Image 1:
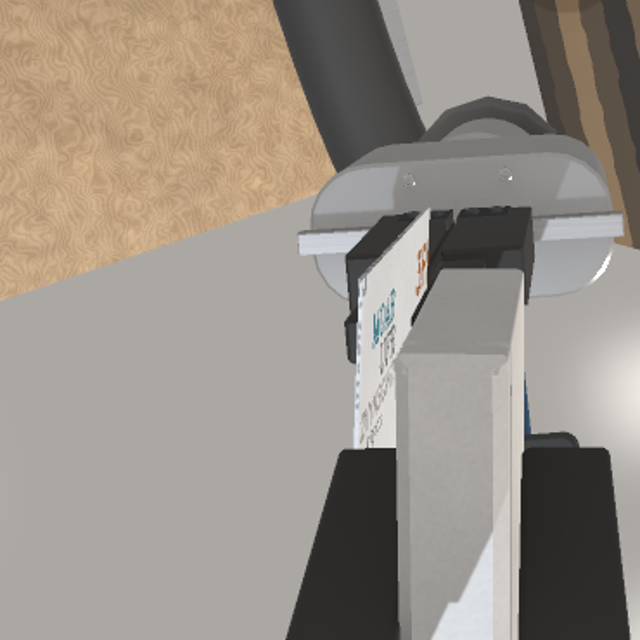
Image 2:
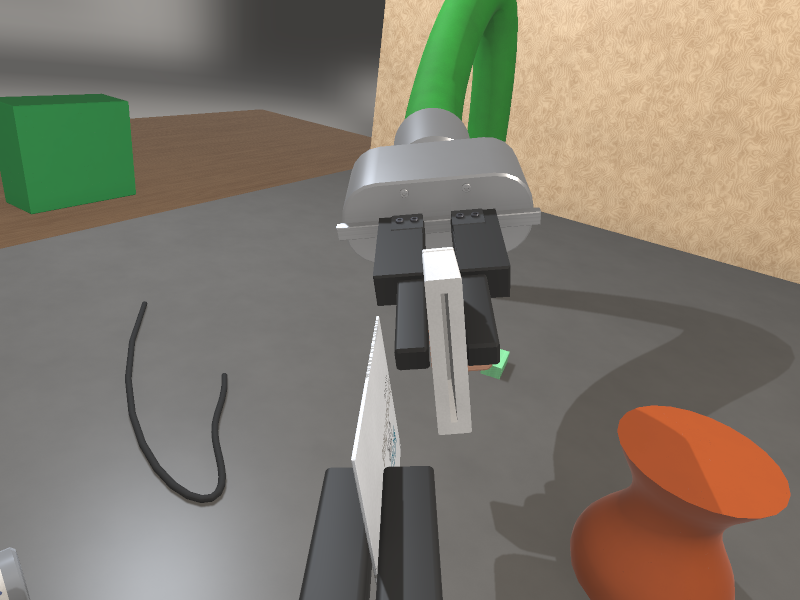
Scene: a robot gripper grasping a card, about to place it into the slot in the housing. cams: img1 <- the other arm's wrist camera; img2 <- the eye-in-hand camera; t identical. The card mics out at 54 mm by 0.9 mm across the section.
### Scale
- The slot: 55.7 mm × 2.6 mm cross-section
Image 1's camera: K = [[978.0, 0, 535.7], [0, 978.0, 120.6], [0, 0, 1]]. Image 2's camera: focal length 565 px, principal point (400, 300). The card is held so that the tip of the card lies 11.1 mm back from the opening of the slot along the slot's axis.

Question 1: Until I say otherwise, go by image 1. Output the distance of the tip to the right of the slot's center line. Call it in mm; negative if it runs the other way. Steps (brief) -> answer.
Tip at (356, 430), slot at (482, 468)
Gap along the axis ≈ 11.1 mm
Pushed straight in, it lands at (341, 458)
Its miss has a component of 136.3 px left
Scale that way ≈ 6.1 px/mm
Offset = 136.3 / 6.1 = 22.3 mm
=> -22.3
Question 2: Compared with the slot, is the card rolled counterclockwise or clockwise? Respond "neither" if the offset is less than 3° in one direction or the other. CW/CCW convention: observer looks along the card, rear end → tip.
neither
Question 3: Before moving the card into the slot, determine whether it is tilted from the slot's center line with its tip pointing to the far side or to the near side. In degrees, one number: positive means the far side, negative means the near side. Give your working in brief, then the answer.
Tip at (356, 430)
30 mm back along its center line: (386, 376)
If it were straight, that would be at (387, 369)
The difference has a component of 6.3 px to the far side
At about 4.67 px/mm, that's 6.3 / 4.67 = 1.3 mm
Its rear end leans asin(1.3 / 30) = 2° that way, so its tip points to the near side
=> -2
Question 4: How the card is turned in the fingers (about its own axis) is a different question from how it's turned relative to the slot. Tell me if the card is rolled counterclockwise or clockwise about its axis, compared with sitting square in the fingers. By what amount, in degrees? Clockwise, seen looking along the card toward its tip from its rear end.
6° counterclockwise
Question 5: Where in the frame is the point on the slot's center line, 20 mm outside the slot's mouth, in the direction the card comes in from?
(492, 419)
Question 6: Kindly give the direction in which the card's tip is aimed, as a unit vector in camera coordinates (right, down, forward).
[-0.02, 0.06, -1.00]
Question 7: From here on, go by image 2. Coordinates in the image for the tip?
(389, 383)
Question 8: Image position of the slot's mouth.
(449, 360)
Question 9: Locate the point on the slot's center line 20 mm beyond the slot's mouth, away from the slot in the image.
(453, 387)
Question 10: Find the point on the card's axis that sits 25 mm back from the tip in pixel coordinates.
(385, 419)
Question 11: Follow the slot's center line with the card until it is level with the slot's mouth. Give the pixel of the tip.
(389, 369)
